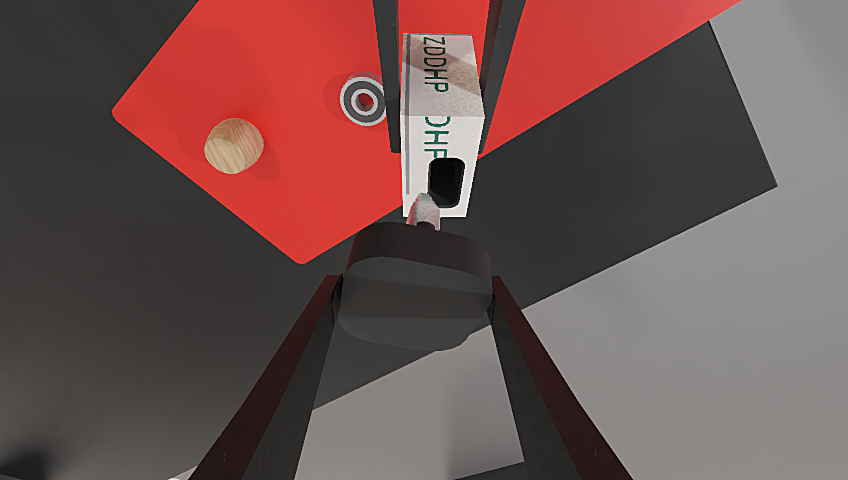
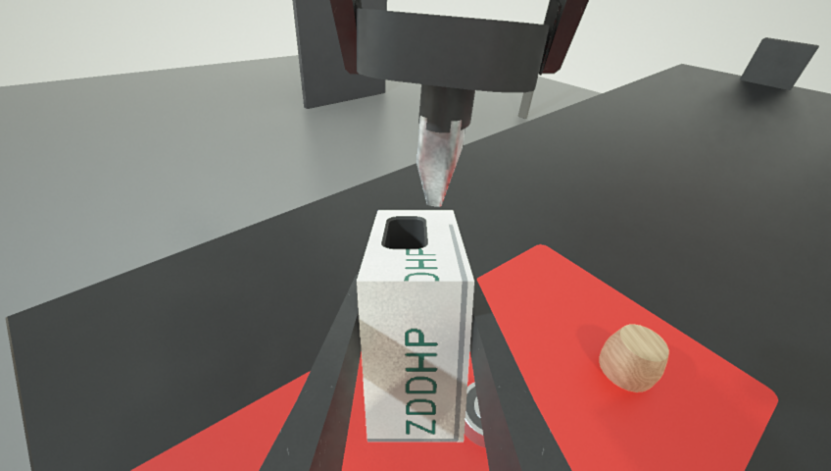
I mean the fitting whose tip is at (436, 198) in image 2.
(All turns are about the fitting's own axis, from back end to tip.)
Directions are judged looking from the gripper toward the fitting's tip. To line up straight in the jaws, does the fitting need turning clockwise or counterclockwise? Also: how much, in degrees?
Counterclockwise, 12.2°

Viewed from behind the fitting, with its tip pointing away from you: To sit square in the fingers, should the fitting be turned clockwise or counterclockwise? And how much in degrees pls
Counterclockwise, 12.2°

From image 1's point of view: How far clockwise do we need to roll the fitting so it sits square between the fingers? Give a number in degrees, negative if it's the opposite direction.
-12.2

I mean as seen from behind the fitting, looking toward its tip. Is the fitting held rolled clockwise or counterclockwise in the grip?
Clockwise
